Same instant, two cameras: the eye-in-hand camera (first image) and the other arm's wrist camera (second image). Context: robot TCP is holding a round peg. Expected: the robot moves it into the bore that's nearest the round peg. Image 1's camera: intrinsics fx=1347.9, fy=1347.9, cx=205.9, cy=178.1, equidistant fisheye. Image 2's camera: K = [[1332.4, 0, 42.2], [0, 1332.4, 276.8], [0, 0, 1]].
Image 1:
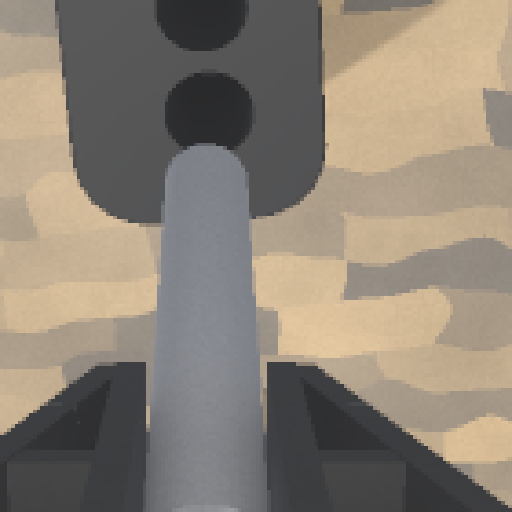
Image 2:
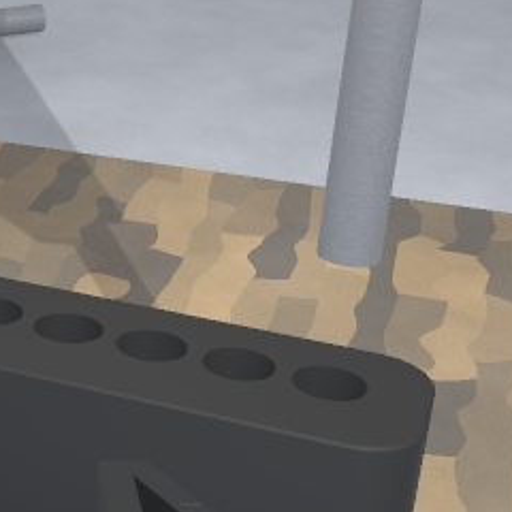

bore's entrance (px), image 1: [209, 114]
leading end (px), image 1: [206, 182]
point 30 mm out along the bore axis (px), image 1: [209, 190]
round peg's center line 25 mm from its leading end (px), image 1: [206, 262]
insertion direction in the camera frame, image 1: [0.00, -0.40, 0.91]
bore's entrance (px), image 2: [329, 383]
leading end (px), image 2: [348, 255]
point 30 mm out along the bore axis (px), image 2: [351, 239]
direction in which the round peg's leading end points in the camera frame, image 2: [-0.05, 0.92, 0.39]
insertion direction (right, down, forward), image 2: [-0.05, 0.92, 0.39]
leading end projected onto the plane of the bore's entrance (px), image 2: [328, 384]
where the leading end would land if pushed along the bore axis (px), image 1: [206, 114]
